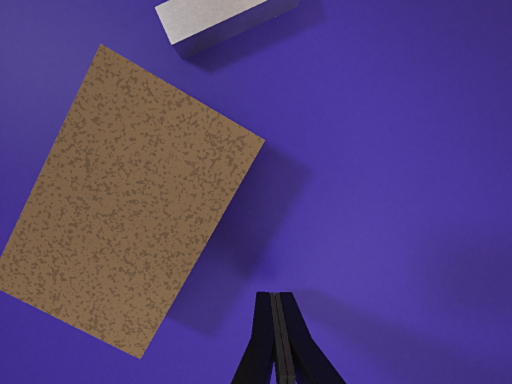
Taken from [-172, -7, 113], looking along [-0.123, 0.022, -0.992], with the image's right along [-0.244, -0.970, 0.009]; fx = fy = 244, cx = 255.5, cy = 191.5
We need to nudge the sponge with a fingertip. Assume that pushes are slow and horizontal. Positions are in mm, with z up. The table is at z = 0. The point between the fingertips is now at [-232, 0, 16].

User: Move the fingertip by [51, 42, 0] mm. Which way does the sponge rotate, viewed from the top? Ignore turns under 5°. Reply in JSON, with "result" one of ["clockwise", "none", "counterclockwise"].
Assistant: {"result": "none"}
